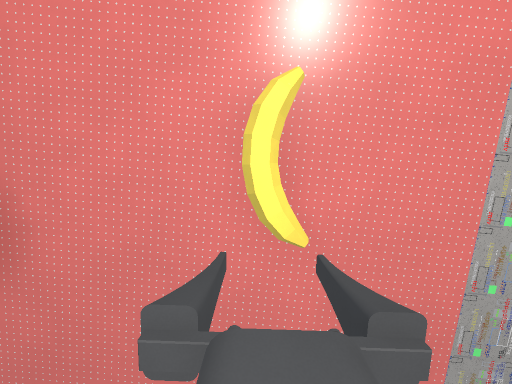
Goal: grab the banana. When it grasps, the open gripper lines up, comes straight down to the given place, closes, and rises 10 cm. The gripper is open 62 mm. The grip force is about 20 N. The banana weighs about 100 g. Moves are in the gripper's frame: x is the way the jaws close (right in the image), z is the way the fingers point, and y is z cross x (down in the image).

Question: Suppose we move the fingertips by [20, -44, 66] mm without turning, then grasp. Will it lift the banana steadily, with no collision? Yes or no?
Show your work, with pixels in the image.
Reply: Open fingertips: [258, 188] and [322, 189]
Their height above the table: 16 mm
Way in: a finger hits the banana at [254, 183].
Answer: No

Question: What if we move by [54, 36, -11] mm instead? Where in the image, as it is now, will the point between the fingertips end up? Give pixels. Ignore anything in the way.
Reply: [351, 324]

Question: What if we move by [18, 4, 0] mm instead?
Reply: [296, 269]

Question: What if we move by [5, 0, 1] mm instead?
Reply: [278, 261]

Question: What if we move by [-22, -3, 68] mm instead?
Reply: [245, 229]

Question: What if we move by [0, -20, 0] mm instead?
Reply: [272, 234]

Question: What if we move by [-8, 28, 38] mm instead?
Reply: [258, 273]

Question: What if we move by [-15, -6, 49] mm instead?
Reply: [251, 232]

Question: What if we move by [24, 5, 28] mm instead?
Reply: [298, 254]
